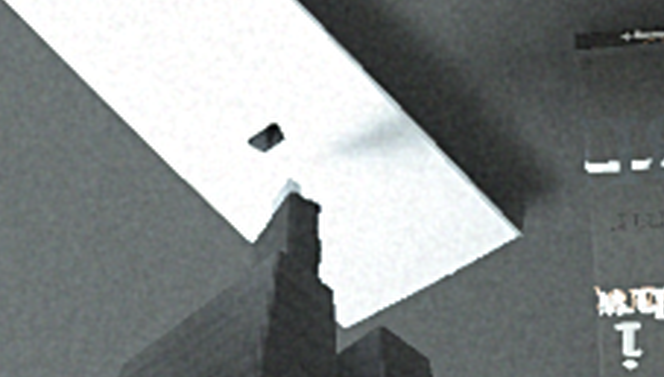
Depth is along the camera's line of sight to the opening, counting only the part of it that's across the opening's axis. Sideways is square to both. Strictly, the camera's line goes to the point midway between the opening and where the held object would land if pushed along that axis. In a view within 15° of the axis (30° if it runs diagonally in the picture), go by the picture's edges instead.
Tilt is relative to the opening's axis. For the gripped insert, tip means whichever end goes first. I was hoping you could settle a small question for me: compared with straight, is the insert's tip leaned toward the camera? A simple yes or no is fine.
No
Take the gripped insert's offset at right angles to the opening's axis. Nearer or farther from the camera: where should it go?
nearer
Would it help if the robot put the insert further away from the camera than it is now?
No
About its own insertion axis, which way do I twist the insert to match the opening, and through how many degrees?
Clockwise, through 14.6 degrees.
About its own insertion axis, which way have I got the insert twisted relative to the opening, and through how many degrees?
Counterclockwise, through 14.6 degrees.
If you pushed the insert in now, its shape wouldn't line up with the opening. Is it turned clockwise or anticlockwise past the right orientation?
It's turned anticlockwise past it.
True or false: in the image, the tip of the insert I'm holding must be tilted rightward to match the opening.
True
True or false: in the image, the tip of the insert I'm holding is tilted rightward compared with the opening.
False
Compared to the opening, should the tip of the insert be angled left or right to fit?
Right.
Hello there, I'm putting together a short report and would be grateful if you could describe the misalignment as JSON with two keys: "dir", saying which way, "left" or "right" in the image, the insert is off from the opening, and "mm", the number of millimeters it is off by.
{"dir": "right", "mm": 4.8}
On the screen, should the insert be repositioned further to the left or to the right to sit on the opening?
It should be repositioned further to the left.
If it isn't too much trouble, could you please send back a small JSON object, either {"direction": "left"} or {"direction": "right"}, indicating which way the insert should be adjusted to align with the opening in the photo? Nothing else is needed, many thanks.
{"direction": "left"}
